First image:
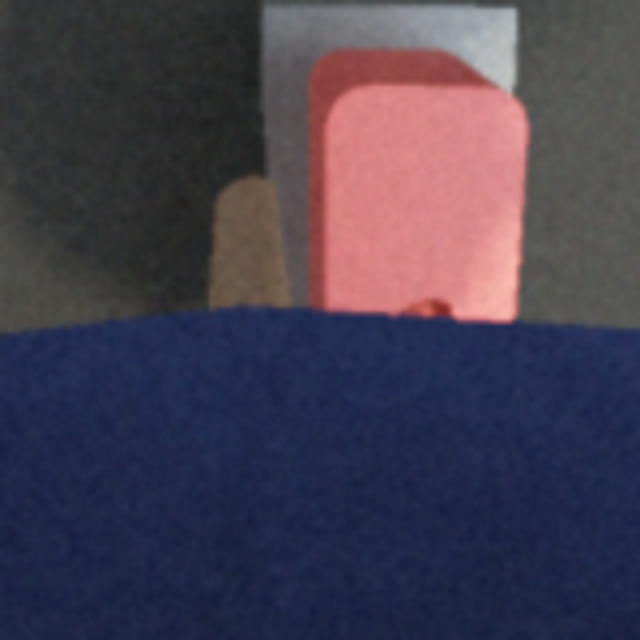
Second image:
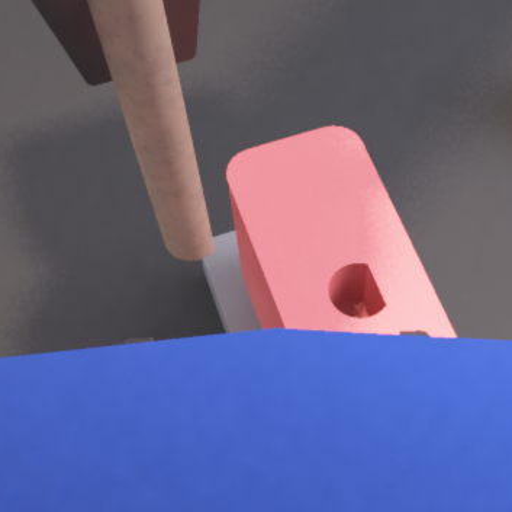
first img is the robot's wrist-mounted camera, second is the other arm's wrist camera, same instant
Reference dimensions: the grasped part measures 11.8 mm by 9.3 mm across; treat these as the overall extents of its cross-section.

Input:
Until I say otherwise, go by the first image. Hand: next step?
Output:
Move the grasped part 21.8 mm right and 28.8 mm away from the camera. Then slide it straight in.
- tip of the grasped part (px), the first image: (253, 214)
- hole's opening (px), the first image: (428, 334)
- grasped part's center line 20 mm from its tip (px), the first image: (255, 257)
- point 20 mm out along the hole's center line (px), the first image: (450, 389)
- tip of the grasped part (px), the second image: (192, 236)
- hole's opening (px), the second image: (359, 290)
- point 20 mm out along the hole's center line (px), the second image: (366, 234)
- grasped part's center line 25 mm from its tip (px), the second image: (171, 155)
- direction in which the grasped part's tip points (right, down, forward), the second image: [-0.01, 0.36, 0.93]
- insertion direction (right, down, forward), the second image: [-0.01, 0.36, 0.93]
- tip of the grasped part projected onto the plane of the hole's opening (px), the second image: (194, 243)
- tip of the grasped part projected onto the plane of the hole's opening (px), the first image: (253, 209)
